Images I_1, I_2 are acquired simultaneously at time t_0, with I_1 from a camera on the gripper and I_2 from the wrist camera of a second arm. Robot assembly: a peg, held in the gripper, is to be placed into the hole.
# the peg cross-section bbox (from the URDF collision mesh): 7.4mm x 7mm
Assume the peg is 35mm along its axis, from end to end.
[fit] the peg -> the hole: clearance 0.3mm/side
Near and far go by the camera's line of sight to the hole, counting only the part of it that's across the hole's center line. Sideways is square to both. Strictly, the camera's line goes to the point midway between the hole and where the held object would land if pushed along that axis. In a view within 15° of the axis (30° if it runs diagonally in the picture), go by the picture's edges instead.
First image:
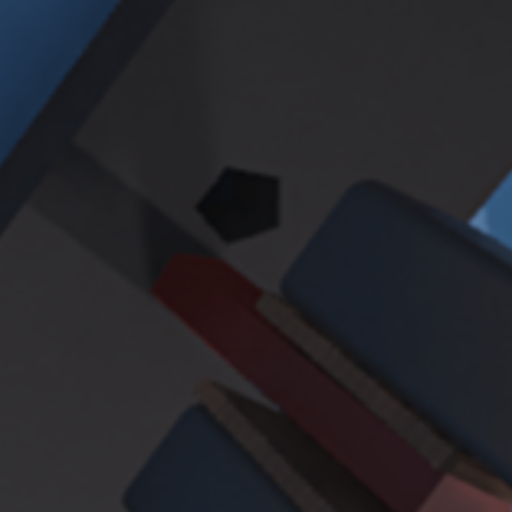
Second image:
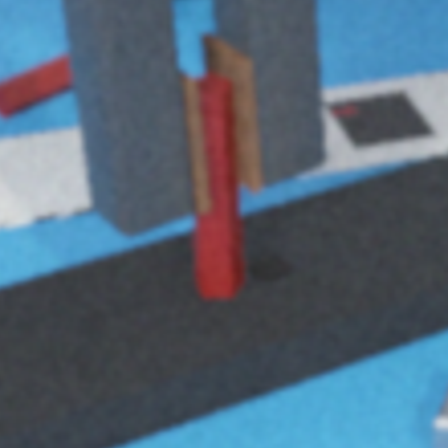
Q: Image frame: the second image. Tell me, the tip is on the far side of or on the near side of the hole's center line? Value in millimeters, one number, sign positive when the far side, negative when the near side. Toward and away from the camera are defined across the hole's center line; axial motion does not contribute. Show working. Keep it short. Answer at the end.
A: The second image: tip at (219, 286), hole at (269, 268)
The first image: tip at (191, 285), hole at (241, 204)
Let g be the gap along the axis, d the offset away from the second image's camera, and s the offset to the right in the second image
s ≈ -7.9 mm
In the second image it looks -2.5 mm out along the axis: 0.84 g + 0.54 d + 0.01 s = -2.5
In the first image it looks 1.5 mm out along the axis: 0.6 g - 0.75 d + 0.28 s = 1.5
Solving: g = 0.2 mm, d = -4.8 mm
So: -4.8
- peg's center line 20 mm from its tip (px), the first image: (326, 398)
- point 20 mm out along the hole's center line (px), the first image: (387, 305)
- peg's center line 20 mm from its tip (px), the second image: (213, 175)
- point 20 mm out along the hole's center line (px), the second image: (265, 158)
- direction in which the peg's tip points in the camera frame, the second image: [-0.04, 0.86, 0.51]
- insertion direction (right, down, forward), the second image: [-0.04, 0.86, 0.51]
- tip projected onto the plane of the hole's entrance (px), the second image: (219, 287)
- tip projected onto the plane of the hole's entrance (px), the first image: (190, 285)
